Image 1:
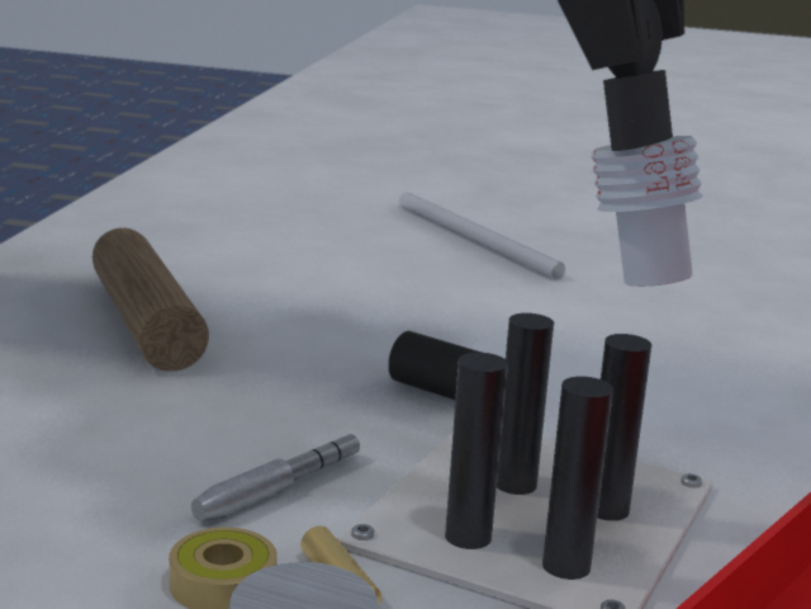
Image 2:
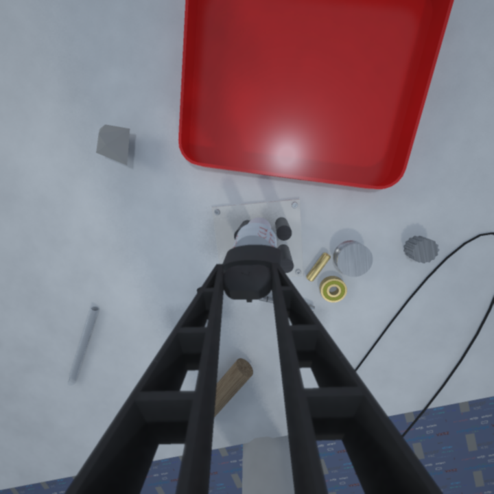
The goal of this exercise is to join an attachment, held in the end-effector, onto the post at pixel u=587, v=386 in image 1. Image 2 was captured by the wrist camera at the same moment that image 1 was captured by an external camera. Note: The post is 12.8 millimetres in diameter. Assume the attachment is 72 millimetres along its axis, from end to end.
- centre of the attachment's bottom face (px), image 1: x=658, y=279
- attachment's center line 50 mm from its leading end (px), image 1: x=635, y=79
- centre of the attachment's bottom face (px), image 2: x=259, y=228
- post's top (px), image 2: x=284, y=233
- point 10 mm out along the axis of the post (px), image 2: x=284, y=235
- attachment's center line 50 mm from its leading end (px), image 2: x=250, y=268
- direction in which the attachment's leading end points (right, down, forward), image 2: [0.13, -0.50, 0.86]
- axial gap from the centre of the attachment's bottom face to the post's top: 24.9 mm
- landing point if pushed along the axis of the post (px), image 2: x=260, y=223
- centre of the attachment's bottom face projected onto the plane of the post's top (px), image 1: x=646, y=370
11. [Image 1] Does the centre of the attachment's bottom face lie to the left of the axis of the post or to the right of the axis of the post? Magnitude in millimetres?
right, 14.1 mm
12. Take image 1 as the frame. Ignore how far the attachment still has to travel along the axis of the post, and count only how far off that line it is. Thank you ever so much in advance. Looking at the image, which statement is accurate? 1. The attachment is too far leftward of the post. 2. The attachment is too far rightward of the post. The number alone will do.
2
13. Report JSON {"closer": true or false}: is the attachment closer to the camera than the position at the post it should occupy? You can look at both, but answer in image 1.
{"closer": false}
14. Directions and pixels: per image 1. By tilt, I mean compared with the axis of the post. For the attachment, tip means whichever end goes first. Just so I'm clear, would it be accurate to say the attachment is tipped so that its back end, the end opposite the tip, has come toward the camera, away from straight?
No
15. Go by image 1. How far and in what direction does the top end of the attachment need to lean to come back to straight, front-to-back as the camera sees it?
8.0° toward the camera
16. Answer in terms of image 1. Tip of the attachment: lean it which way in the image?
Left
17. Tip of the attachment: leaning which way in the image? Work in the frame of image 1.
Right
